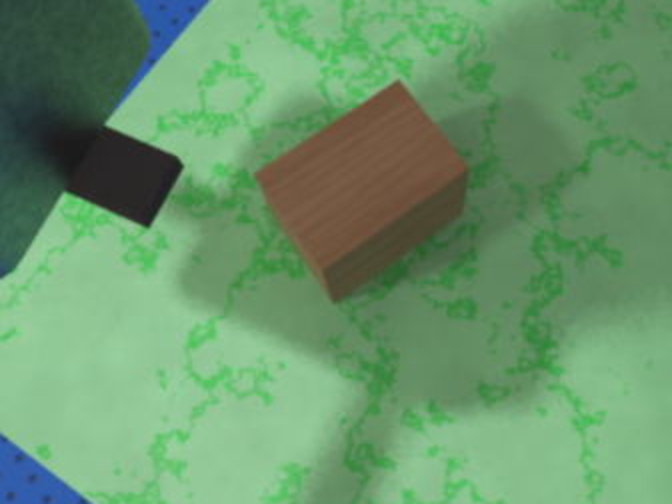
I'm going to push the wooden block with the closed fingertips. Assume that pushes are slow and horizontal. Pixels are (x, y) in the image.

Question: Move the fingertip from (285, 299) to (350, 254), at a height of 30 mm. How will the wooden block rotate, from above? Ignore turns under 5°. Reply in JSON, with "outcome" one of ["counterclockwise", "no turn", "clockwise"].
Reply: {"outcome": "counterclockwise"}
